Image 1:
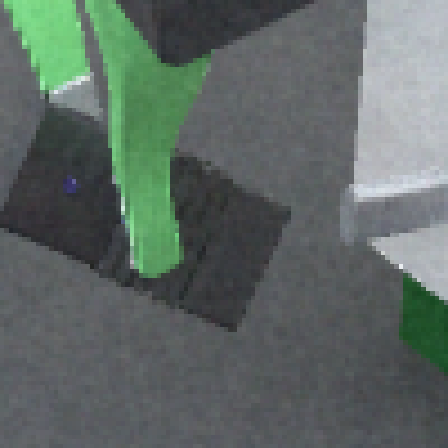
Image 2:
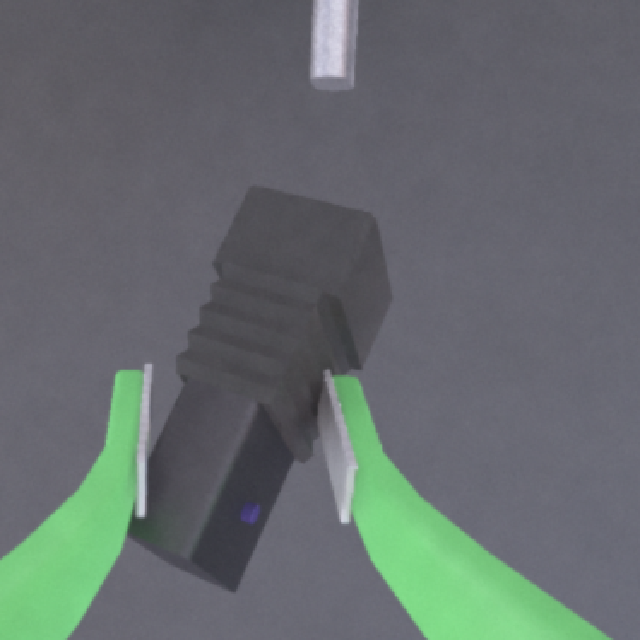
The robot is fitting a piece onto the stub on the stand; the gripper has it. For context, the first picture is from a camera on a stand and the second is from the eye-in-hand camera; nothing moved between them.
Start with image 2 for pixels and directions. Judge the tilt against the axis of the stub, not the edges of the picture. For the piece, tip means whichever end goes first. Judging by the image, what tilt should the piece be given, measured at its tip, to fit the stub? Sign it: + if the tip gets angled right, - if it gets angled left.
-20°
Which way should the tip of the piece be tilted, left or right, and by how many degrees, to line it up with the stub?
Left, 20 degrees
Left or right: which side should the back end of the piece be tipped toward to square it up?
Right
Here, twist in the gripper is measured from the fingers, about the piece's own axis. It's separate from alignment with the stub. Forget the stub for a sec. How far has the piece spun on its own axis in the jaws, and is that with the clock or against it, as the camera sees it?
20 degrees against the clock
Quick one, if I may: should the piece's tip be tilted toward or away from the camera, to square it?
Toward
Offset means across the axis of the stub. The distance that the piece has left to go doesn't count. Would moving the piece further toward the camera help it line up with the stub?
Yes
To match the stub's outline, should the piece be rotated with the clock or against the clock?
with
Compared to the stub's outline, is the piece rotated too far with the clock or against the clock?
against
